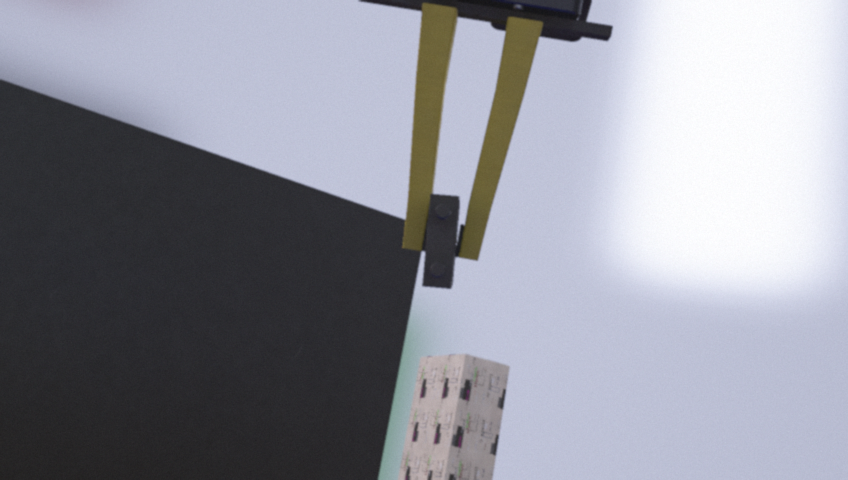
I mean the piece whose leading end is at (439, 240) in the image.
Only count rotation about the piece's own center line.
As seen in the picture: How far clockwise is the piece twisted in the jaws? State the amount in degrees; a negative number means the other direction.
-5
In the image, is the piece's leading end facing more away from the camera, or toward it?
Toward
